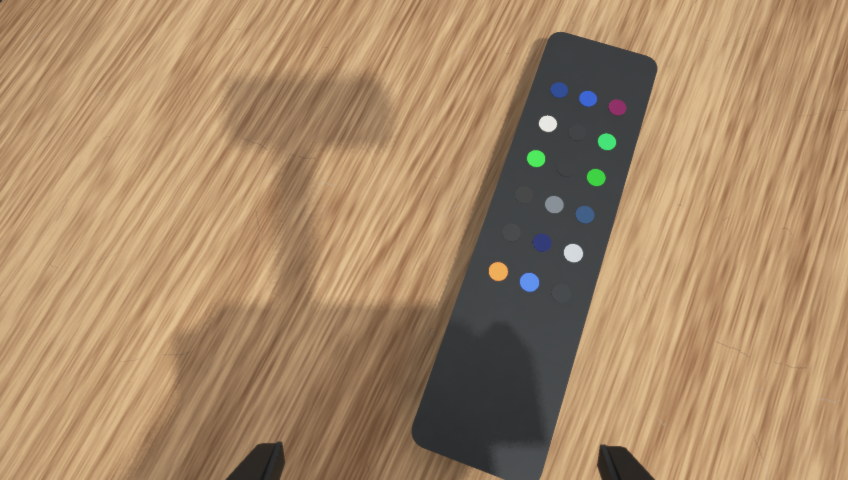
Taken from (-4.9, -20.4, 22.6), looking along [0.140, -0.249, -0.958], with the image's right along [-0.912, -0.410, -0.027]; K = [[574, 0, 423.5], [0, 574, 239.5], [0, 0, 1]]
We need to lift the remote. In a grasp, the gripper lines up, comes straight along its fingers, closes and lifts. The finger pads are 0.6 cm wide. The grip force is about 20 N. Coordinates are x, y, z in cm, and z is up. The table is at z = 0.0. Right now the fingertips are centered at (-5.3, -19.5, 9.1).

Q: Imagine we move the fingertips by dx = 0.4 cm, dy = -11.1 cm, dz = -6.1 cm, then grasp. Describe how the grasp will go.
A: The fingers miss it, and close on air.

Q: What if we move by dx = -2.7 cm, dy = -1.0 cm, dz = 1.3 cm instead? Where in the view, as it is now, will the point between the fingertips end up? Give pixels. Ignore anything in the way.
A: (587, 468)

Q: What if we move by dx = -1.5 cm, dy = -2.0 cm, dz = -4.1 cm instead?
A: (512, 398)

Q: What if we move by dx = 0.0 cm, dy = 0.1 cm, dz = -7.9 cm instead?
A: (439, 438)

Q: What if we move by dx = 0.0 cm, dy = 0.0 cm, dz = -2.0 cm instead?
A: (439, 447)
